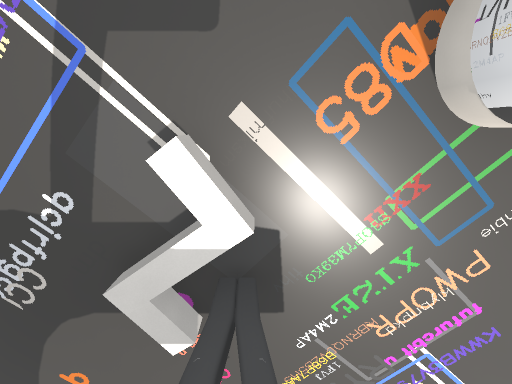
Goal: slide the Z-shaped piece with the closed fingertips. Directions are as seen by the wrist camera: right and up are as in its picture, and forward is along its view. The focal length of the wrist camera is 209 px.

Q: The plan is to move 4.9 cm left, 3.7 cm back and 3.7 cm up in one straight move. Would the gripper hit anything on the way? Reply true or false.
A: true

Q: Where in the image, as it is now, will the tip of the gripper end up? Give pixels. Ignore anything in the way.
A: (94, 230)

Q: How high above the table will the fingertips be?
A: 2.9 cm
